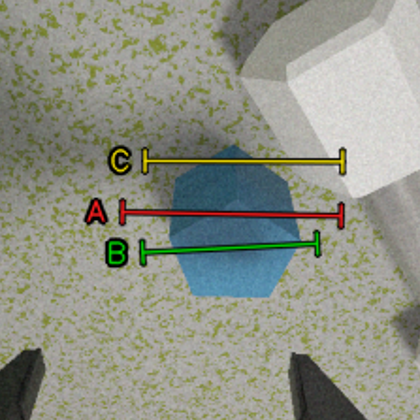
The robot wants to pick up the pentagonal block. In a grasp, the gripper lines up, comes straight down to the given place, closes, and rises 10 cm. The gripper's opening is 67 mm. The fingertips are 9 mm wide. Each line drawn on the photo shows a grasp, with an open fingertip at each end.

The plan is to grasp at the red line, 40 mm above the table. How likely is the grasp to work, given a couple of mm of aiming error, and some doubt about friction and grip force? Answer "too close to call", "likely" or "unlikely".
unlikely
